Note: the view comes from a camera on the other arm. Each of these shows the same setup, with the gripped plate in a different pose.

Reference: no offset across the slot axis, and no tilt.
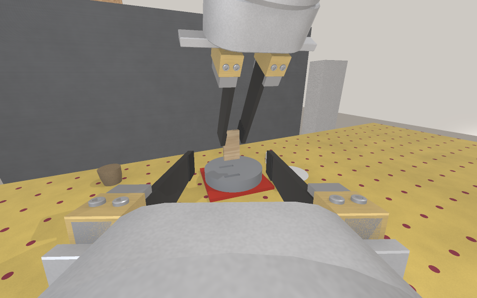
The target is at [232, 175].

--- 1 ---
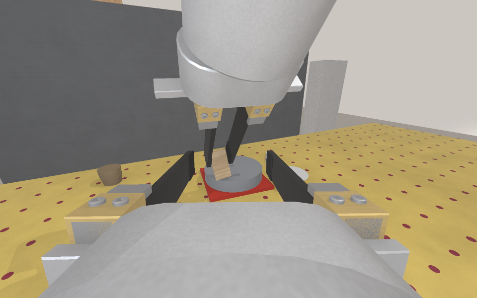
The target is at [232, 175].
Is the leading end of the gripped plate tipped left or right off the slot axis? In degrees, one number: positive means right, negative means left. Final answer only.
10
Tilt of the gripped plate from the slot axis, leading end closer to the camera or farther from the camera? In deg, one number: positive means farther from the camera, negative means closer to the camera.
0
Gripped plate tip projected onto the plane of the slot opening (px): [223, 179]
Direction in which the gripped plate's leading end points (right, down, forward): [0.19, 0.91, 0.37]

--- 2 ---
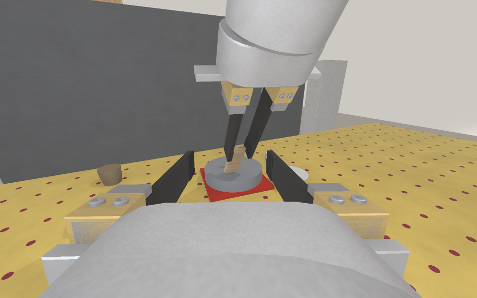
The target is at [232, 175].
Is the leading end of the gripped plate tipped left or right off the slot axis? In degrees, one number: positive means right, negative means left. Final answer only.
-19
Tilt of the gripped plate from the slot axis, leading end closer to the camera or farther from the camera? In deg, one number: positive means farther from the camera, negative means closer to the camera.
4
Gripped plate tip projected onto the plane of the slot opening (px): [230, 174]
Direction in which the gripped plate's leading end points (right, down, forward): [-0.31, 0.86, 0.41]

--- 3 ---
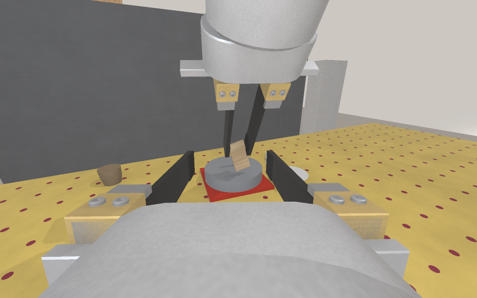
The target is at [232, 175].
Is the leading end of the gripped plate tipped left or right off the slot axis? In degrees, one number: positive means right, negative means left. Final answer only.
14
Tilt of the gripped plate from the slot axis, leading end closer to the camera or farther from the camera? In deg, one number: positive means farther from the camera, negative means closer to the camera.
3
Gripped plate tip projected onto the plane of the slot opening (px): [242, 174]
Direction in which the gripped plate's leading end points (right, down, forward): [0.26, 0.88, 0.41]

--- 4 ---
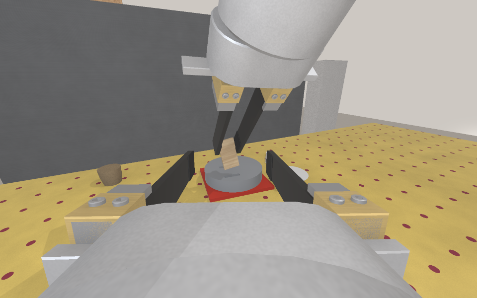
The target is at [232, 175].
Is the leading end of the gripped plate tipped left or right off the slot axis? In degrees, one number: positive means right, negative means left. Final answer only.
11
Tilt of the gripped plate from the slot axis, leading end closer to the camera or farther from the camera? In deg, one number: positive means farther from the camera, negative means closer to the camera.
-3
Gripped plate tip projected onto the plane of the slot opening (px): [231, 175]
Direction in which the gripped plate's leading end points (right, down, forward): [0.21, 0.93, 0.32]

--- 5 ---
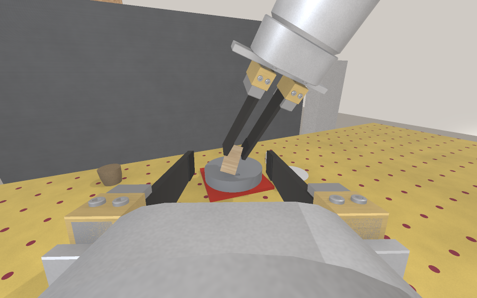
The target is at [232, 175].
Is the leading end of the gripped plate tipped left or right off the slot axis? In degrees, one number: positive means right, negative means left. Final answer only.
-18
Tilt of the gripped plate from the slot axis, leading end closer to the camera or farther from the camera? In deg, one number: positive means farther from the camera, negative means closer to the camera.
-16
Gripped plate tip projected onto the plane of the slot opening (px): [227, 176]
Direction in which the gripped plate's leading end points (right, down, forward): [-0.28, 0.96, 0.09]
